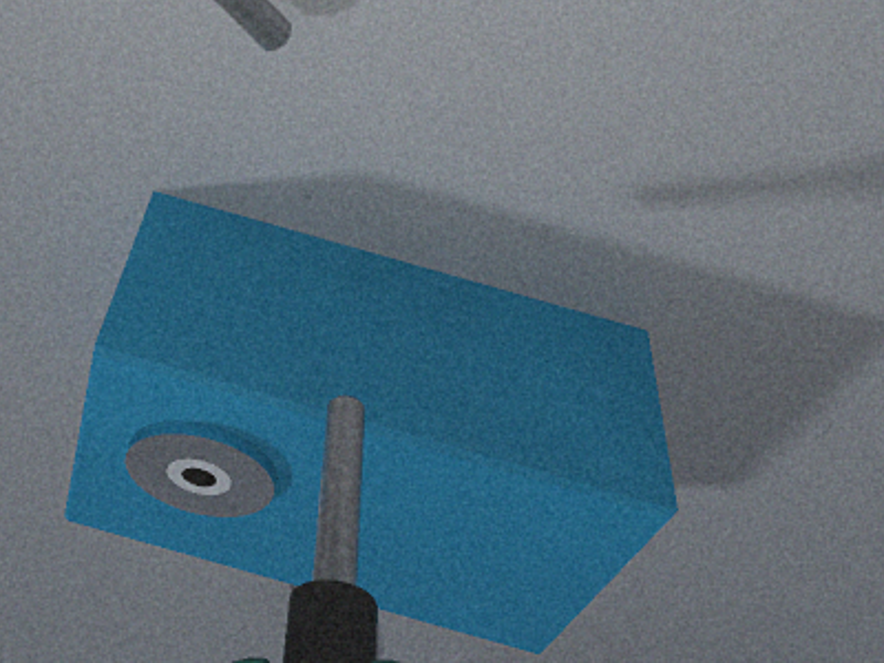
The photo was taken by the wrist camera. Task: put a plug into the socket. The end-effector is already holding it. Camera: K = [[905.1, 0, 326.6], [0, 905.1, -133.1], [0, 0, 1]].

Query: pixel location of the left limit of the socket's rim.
(181, 473)
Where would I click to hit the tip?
(346, 403)
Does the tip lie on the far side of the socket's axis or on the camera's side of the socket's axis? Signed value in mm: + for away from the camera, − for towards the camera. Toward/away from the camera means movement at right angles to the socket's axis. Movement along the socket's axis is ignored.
-23
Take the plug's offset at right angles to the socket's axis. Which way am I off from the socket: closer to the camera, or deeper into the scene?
Closer to the camera.
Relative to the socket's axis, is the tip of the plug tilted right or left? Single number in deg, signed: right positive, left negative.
-3
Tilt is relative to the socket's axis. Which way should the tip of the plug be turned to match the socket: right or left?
Right
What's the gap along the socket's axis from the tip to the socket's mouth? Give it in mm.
0 mm
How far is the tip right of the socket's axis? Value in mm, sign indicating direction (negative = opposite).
+15
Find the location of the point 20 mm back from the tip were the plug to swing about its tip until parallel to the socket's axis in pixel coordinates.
(317, 637)
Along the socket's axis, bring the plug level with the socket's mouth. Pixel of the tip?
(346, 400)
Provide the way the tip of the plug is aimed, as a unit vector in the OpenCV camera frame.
[0.08, -0.44, 0.89]
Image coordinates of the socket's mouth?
(199, 477)
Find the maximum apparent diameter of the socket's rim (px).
36 px
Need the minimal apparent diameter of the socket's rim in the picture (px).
18 px
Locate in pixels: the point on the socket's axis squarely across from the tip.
(198, 479)
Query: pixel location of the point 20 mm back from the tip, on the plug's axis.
(331, 631)
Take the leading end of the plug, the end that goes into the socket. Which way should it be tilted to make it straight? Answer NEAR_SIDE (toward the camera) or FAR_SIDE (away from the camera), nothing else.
NEAR_SIDE
